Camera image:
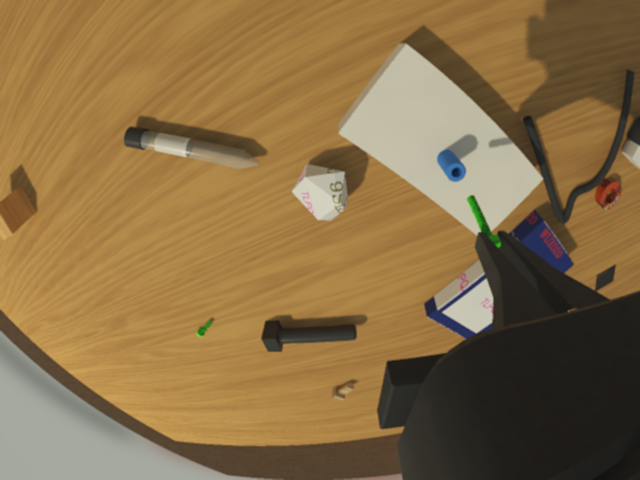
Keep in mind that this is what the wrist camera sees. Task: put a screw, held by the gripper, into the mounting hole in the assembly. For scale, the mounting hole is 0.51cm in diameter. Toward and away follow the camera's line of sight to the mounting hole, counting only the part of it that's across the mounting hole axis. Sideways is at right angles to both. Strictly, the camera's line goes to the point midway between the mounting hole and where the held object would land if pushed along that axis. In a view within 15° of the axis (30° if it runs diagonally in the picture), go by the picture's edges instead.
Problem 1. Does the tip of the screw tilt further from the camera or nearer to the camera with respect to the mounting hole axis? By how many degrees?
18 degrees nearer
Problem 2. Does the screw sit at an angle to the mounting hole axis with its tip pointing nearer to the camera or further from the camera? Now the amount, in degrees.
18 degrees nearer
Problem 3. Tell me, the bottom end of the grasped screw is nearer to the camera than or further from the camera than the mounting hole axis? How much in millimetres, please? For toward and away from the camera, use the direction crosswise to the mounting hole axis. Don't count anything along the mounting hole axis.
7 mm further
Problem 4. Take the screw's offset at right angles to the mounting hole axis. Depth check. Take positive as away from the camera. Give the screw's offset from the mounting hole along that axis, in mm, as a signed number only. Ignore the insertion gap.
+7
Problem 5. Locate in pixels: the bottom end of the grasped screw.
[470, 197]
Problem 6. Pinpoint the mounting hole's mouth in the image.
[456, 172]
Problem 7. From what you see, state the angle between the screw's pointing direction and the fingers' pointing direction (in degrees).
23
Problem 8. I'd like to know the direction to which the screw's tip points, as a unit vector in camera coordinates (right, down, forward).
[-0.06, -0.81, 0.59]
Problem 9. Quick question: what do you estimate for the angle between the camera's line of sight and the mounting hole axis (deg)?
31
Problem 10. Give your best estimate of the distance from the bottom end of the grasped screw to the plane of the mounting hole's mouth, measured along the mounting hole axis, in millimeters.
12
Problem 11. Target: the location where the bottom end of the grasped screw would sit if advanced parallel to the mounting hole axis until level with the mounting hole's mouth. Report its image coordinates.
[461, 184]
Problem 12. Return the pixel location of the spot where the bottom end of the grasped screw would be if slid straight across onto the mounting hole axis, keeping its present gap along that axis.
[465, 184]
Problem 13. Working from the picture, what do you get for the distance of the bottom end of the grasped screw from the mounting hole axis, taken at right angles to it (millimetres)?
7
